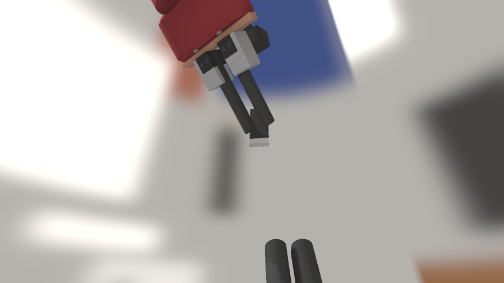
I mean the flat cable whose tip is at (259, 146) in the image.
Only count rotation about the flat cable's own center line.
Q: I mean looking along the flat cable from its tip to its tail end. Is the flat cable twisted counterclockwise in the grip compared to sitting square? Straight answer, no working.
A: No

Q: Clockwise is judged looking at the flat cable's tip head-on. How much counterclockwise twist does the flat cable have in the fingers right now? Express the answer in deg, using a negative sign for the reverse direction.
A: -31.5

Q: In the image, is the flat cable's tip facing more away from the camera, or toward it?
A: Toward
